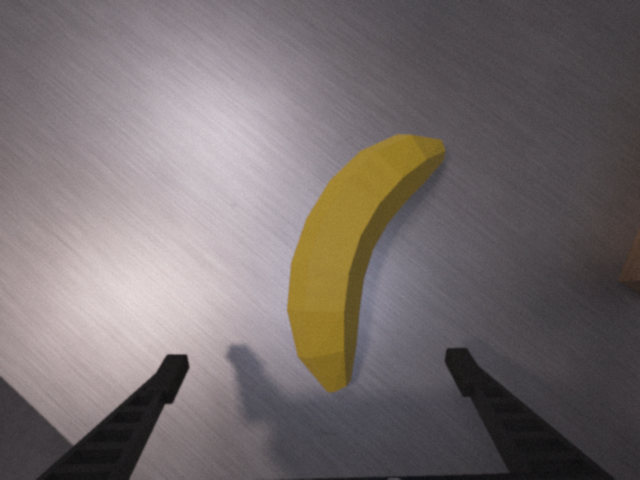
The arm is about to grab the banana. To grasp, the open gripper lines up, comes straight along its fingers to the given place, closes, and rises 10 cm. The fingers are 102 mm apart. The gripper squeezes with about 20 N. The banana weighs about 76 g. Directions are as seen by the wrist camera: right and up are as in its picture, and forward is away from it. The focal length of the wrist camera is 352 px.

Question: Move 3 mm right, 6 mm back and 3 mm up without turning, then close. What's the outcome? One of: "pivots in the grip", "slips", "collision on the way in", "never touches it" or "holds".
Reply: never touches it
